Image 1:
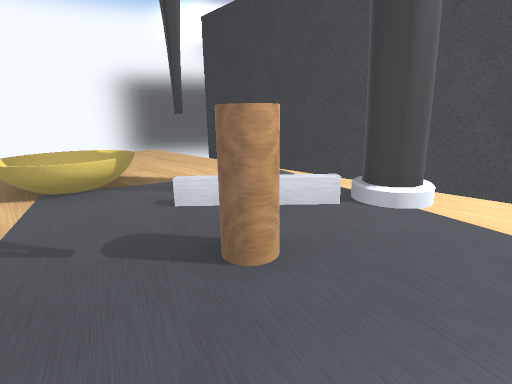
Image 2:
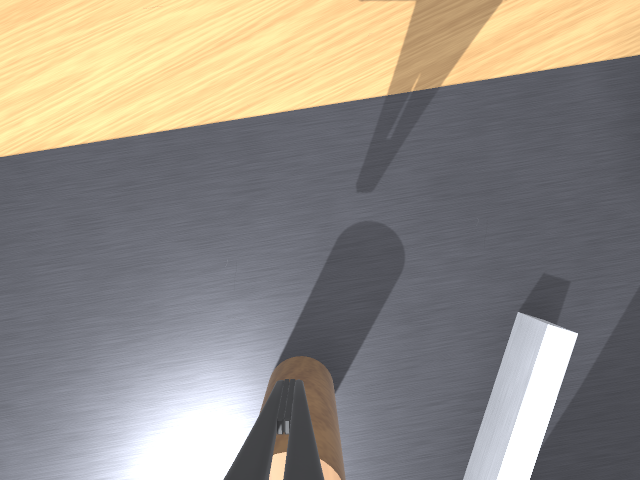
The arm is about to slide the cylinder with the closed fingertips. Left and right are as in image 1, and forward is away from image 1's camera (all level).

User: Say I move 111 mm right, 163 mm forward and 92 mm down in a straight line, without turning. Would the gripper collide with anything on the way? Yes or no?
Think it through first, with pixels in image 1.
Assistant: Path of the gripper's tip: (178, 113) to (309, 191)
Height above the table: 99 mm to 7 mm
After 34 mm, a finger hits the cylinder at (218, 112).
Answer: Yes
